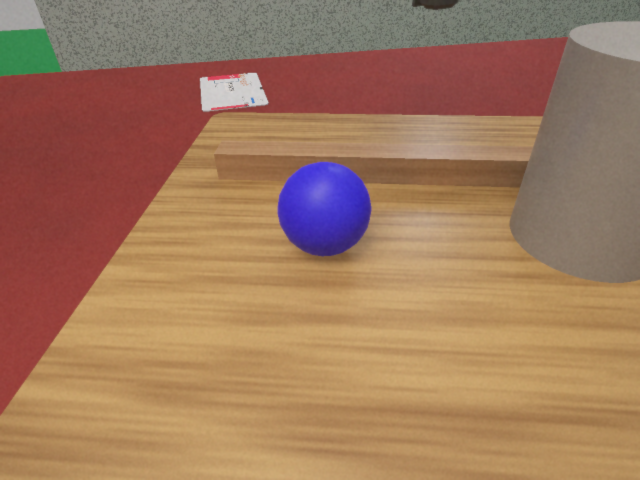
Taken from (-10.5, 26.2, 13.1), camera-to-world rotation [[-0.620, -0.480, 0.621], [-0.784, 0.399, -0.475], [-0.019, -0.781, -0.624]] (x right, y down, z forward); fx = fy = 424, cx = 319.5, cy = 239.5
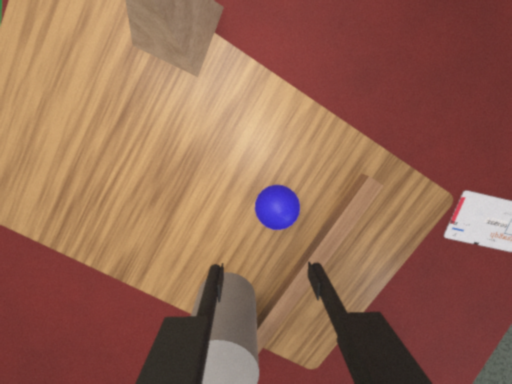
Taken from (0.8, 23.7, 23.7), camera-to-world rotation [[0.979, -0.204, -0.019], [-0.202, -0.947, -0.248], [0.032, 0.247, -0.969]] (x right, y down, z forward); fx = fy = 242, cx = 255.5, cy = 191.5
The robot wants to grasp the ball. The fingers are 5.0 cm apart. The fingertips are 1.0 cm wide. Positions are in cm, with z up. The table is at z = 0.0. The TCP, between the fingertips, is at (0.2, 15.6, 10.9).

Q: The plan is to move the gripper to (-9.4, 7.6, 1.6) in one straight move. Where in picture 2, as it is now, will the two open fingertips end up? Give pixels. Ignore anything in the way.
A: (161, 304) and (209, 303)

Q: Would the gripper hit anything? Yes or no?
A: Yes
